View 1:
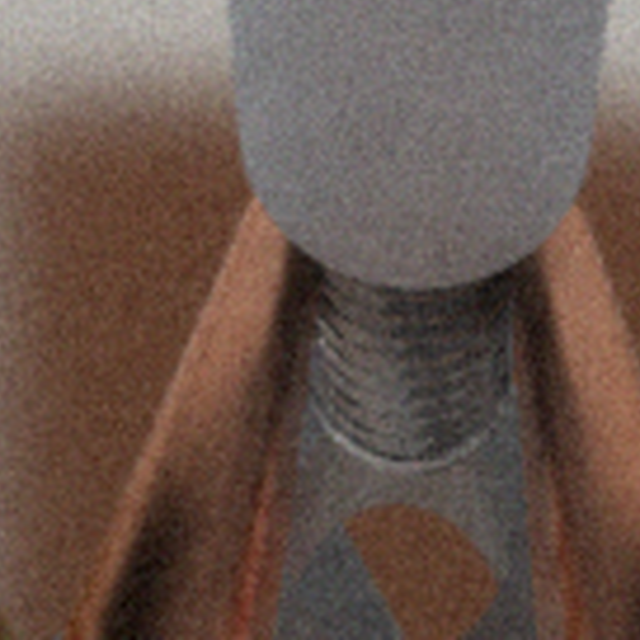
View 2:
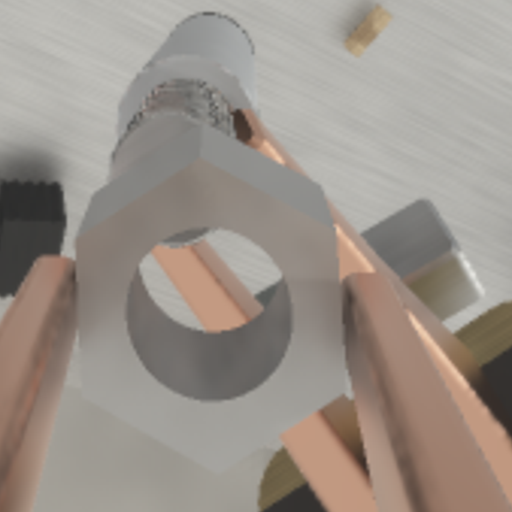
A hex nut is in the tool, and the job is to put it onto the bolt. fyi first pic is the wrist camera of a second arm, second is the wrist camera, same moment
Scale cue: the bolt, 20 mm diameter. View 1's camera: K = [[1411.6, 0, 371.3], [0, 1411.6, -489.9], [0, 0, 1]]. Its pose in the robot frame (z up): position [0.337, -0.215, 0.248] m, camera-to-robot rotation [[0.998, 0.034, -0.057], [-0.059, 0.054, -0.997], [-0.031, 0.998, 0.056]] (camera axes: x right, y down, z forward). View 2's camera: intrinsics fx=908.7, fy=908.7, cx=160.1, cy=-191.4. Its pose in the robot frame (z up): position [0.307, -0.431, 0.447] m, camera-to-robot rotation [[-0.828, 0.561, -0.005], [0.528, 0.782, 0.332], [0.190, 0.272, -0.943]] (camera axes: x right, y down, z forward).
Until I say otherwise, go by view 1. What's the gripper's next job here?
Swing the hex nut's rear end 4.1 degrees farther from the camera, pivoting on its leading end. Shift the hex nut 0.8 mm right and 10.2 mm farther from the camera. Then slide it straight on.
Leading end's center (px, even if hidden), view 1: [396, 523]
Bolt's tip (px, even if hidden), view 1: [408, 362]
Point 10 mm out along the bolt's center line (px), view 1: [407, 416]
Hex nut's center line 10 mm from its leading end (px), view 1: [397, 582]
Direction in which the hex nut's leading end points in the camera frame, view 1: [-0.01, -0.88, -0.47]
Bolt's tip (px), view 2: [171, 180]
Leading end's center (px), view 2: [210, 256]
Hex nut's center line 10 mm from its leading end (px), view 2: [209, 288]
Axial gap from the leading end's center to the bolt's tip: 7.2 mm
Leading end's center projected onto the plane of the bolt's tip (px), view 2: [212, 239]
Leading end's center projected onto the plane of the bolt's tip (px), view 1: [397, 486]
